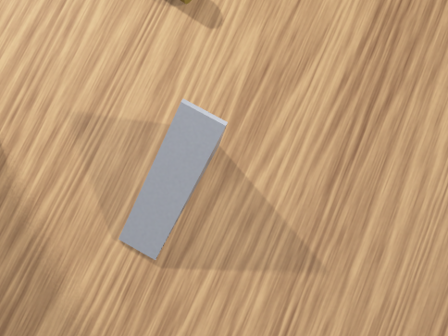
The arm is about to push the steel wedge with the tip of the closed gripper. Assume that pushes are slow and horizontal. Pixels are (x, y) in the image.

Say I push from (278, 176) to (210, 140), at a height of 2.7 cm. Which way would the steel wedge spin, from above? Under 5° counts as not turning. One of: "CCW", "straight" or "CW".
CCW
